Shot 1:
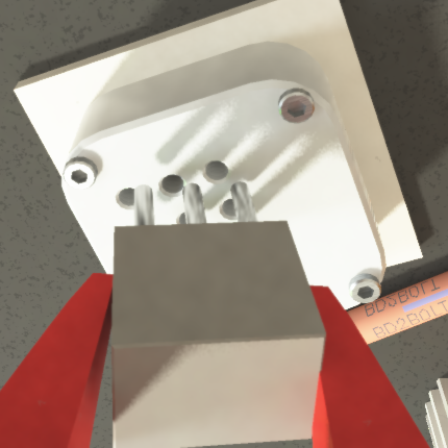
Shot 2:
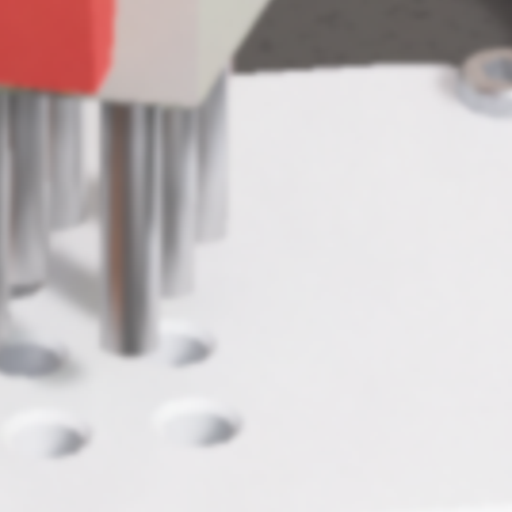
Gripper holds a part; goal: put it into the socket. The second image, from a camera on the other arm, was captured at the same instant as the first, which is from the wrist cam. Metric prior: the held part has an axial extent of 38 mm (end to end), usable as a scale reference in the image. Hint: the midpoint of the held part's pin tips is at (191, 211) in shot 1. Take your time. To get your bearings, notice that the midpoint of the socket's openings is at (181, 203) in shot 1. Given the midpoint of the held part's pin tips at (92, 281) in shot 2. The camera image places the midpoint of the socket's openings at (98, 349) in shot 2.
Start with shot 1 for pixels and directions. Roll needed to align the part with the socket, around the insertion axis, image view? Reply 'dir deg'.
ccw 23
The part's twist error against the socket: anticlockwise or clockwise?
The twist error is clockwise.
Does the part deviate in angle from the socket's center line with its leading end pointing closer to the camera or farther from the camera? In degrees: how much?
3 deg farther
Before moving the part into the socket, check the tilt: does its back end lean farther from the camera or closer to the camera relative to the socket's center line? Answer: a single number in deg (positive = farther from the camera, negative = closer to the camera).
-3
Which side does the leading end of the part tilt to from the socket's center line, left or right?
Left
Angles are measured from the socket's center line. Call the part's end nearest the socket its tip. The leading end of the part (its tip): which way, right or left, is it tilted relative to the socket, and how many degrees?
Left, 8°
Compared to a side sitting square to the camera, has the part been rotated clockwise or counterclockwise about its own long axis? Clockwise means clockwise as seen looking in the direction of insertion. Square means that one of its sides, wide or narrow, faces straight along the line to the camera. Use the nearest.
Clockwise
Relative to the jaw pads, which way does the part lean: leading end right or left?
Left
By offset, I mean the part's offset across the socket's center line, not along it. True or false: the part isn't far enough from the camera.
True
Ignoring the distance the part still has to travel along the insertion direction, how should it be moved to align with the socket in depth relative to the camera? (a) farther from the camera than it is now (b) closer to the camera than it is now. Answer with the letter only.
a
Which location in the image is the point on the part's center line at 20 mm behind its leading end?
(203, 293)
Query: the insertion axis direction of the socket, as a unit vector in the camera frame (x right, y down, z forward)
[0.03, -0.42, 0.91]
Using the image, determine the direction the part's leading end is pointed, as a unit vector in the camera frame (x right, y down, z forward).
[-0.11, -0.38, 0.92]
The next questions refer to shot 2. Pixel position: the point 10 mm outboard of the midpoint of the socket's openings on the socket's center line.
(100, 185)
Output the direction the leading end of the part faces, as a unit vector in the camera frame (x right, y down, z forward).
[0.00, 0.85, 0.52]
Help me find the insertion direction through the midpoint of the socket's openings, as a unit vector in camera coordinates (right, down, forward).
[-0.01, 0.77, 0.64]
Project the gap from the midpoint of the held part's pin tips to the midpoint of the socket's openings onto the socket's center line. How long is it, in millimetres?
3.0 mm
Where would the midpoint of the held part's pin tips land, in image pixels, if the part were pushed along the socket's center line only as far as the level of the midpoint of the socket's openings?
(92, 329)
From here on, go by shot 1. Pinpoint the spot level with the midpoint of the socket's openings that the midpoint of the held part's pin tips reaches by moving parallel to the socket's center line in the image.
(192, 200)
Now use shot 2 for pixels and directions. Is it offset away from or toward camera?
Away
